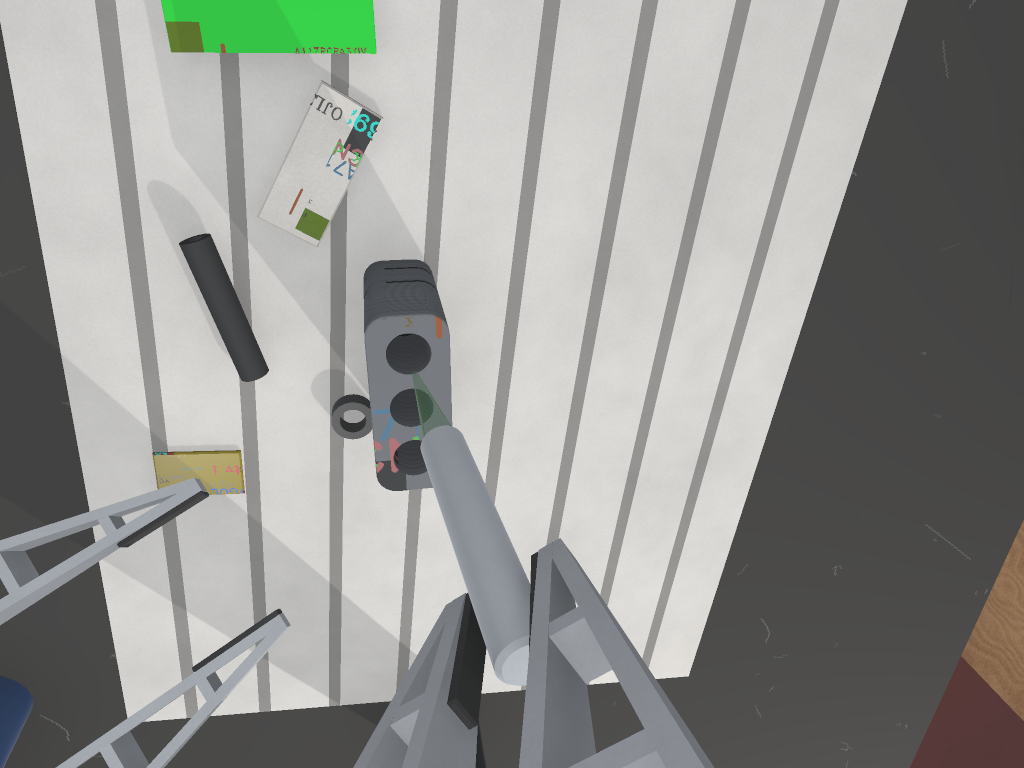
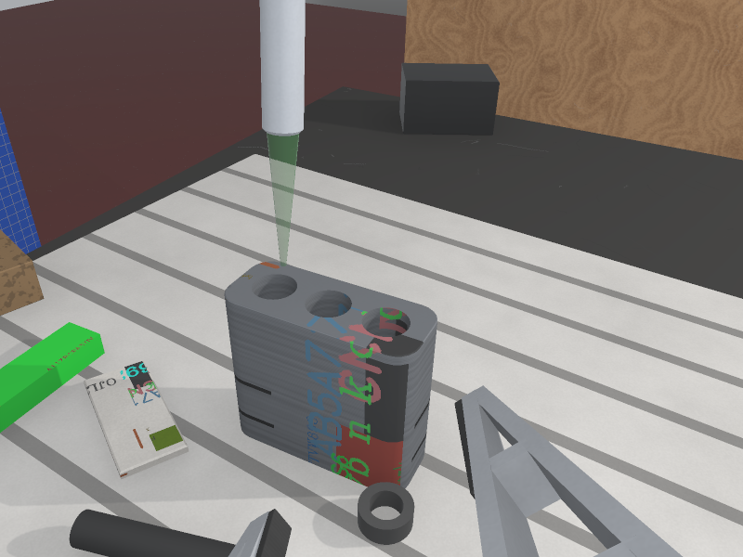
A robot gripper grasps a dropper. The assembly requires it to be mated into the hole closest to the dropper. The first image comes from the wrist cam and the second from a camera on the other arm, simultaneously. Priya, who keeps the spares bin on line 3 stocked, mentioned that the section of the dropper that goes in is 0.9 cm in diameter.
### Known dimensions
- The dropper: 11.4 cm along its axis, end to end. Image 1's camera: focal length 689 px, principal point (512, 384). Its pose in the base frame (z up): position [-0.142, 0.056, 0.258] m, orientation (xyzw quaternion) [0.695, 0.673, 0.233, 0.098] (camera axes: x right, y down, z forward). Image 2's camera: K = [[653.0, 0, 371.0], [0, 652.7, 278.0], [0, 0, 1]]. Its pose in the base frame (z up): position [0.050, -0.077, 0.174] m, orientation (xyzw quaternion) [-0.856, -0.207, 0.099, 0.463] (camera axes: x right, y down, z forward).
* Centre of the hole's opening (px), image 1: (408, 354)
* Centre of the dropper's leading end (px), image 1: (414, 373)
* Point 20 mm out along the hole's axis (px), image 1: (413, 382)
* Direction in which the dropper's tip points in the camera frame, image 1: [-0.29, -0.44, 0.85]
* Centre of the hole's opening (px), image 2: (274, 286)
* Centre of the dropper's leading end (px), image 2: (283, 265)
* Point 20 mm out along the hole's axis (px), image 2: (270, 231)
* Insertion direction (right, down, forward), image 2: [-0.02, 0.83, 0.55]
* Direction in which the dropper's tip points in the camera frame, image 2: [-0.06, 0.88, 0.47]
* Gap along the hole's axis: 8.2 mm
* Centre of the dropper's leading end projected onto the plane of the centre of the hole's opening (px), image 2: (284, 287)
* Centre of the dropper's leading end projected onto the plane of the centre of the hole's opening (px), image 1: (413, 362)
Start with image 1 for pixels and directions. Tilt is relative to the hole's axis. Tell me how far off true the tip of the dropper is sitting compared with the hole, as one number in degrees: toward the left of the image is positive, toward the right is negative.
5.5°
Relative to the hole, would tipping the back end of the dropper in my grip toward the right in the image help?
No
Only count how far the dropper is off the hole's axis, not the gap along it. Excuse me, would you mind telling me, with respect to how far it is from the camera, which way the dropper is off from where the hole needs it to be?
Too far from the camera
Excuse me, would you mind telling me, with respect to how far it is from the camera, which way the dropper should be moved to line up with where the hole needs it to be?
Nearer the camera
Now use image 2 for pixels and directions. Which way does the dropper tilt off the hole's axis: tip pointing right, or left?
Left
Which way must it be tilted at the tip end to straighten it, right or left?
right
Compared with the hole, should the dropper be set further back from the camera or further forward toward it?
Further back
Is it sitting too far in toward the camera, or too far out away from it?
Too far in toward the camera
